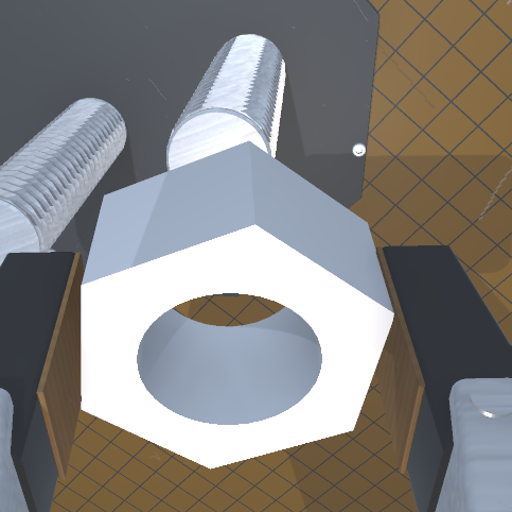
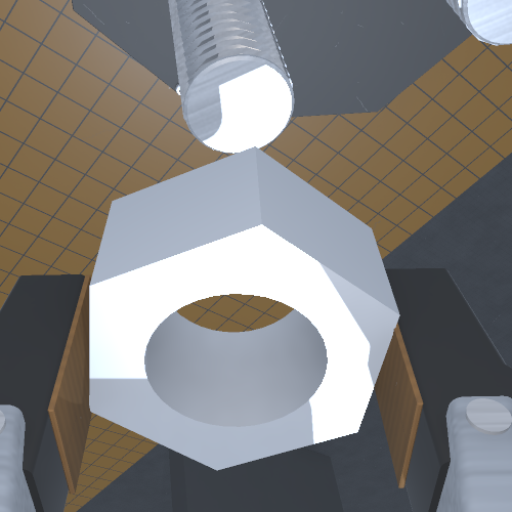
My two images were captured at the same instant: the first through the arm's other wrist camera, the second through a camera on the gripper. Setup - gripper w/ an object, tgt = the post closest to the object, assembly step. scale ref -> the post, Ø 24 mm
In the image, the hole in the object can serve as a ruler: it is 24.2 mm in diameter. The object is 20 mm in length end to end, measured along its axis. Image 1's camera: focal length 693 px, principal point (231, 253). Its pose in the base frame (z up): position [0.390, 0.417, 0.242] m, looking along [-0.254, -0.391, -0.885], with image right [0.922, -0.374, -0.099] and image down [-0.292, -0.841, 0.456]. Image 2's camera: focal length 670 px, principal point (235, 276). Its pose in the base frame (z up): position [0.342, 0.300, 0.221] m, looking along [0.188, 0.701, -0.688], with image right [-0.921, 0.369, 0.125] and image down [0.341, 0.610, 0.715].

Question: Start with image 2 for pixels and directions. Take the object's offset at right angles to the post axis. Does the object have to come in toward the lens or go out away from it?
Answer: out

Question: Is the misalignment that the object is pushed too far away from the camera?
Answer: No

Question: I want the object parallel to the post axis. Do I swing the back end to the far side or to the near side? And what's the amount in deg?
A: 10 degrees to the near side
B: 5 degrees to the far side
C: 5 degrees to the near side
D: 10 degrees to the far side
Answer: D

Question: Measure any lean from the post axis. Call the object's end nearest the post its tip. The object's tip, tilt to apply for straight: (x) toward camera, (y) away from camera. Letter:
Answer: x
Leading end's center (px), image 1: (228, 268)
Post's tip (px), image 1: (218, 162)
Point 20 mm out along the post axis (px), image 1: (206, 197)
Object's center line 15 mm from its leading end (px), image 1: (229, 335)
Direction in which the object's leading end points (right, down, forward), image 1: [-0.01, -0.60, 0.80]
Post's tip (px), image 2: (239, 109)
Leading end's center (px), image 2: (234, 274)
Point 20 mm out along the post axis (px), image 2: (253, 167)
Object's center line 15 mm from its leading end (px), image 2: (235, 338)
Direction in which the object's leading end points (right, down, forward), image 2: [-0.01, -0.60, 0.80]
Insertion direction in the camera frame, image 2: [-0.12, -0.72, 0.69]
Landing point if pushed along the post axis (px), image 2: (206, 110)
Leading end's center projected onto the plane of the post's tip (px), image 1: (250, 164)
